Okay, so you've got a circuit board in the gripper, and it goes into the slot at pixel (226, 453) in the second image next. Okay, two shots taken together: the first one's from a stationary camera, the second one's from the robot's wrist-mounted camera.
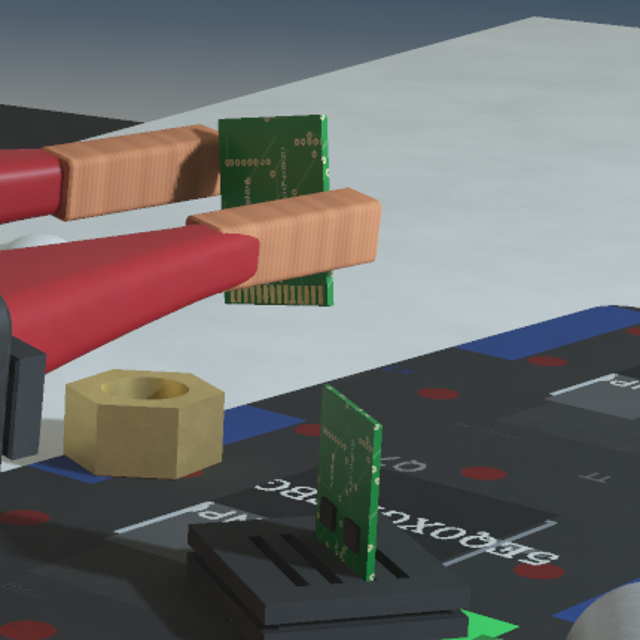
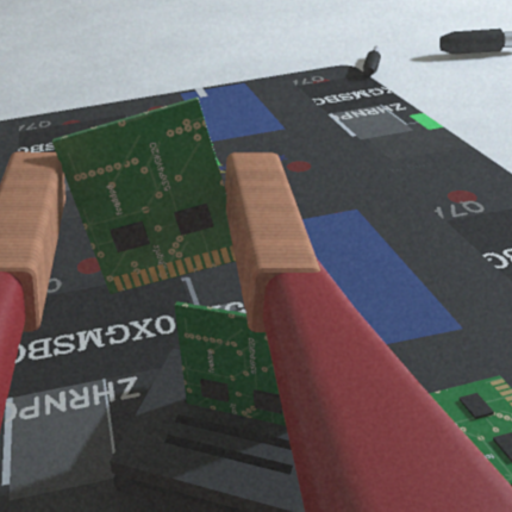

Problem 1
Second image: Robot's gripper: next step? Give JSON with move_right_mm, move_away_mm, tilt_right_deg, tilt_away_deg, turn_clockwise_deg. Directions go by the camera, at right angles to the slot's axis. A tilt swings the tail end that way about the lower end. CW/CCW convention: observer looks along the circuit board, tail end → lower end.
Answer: {"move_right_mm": 6.7, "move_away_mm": -3.0, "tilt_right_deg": 11, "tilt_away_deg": -3, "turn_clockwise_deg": 23}
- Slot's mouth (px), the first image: [277, 560]
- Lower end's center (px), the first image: [278, 305]
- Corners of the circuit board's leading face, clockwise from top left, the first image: [224, 304], [230, 303], [333, 305], [327, 306]
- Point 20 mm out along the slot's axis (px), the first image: [282, 463]
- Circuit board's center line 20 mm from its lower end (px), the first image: [274, 204]
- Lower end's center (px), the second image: [177, 275]
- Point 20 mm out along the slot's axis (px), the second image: [220, 390]
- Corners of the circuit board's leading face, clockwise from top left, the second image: [110, 290], [245, 255], [246, 259], [110, 294]
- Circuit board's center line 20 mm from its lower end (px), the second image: [150, 195]
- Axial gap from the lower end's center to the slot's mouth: 50.5 mm
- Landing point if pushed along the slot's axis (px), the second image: [198, 446]
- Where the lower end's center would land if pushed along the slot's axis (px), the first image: [266, 549]
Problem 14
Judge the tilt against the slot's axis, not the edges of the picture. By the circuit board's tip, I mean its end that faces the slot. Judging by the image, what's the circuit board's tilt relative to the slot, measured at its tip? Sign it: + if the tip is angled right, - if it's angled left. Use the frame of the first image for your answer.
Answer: 5°
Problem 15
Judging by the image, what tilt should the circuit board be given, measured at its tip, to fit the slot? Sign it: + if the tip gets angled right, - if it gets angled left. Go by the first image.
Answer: -5°
